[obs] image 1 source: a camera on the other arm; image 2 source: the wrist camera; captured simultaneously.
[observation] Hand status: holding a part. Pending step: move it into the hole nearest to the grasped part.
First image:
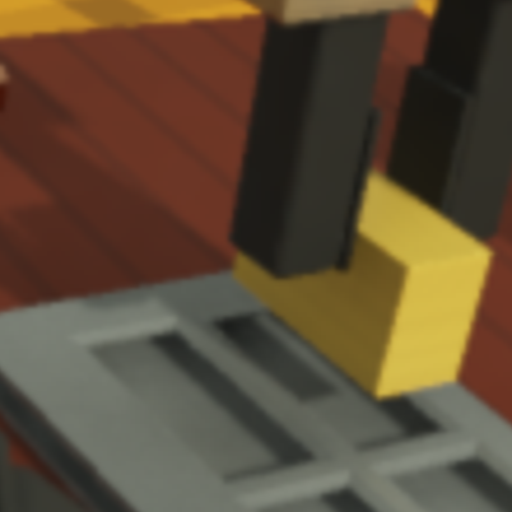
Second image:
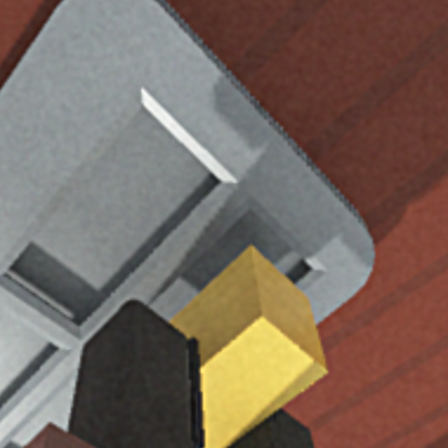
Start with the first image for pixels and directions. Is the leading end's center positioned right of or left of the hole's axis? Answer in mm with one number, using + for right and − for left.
1
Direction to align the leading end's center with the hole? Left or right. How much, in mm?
Left, 1 mm
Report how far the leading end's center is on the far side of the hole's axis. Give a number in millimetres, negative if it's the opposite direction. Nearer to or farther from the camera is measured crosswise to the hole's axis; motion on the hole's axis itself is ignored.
-1
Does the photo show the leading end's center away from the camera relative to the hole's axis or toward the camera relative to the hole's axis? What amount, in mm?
Toward, 1 mm
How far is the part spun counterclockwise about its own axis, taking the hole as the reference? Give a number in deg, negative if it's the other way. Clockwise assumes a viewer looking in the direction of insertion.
0
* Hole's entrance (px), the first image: [324, 368]
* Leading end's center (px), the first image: [339, 327]
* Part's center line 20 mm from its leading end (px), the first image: [366, 216]
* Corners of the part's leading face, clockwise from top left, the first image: [232, 277], [307, 263], [454, 380], [375, 398]
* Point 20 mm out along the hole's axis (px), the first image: [350, 261]
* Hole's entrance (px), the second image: [206, 311]
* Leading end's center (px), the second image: [204, 338]
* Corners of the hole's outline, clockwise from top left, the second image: [107, 349], [250, 210], [314, 271], [170, 392]
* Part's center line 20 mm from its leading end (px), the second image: [206, 405]
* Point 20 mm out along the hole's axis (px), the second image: [208, 371]
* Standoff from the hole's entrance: 8 mm
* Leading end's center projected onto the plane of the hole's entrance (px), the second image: [204, 315]
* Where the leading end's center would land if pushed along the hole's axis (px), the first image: [329, 371]
